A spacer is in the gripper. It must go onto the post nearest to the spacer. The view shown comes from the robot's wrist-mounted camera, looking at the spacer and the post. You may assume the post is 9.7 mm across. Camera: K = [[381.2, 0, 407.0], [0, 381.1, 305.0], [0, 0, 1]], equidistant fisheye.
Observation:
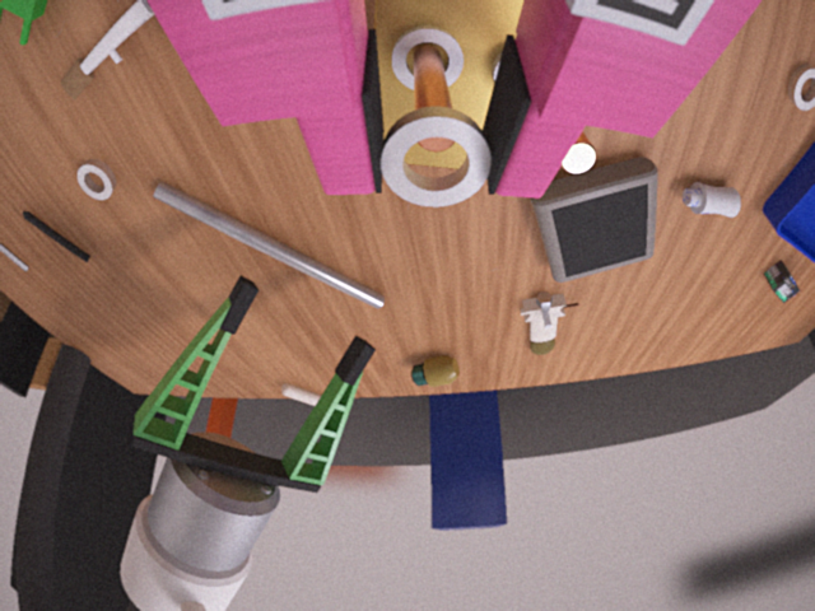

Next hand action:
Shift the spacer 4.3 mm towards the camera. Then push it straight on.
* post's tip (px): (436, 135)
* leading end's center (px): (435, 152)
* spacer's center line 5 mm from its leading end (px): (436, 163)
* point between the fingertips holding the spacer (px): (434, 160)
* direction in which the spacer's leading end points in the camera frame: [0.00, -0.82, 0.57]
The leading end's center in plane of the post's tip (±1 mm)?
yes
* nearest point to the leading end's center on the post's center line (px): (436, 135)
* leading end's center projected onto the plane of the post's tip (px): (434, 151)
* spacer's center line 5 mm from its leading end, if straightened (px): (436, 163)
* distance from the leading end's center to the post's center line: 4.4 mm
